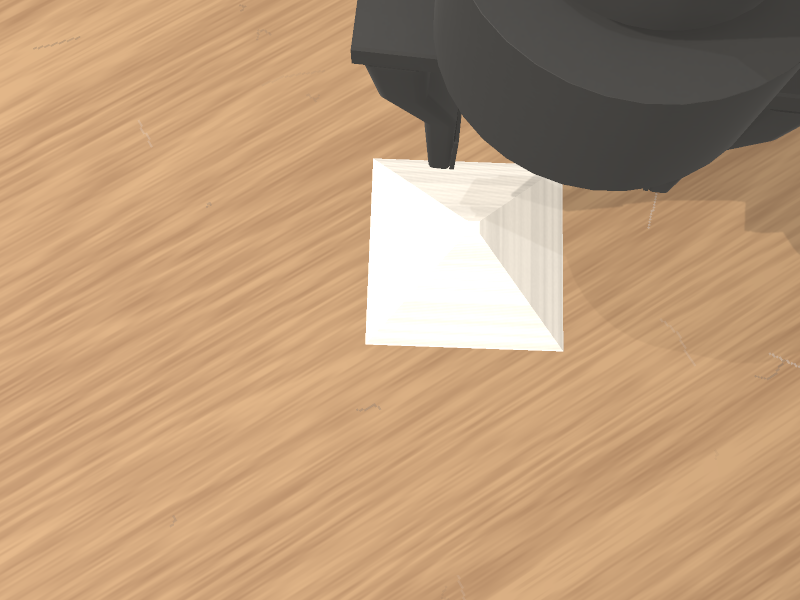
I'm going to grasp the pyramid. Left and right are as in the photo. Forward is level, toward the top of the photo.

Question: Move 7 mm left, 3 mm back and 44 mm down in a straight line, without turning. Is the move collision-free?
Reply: No
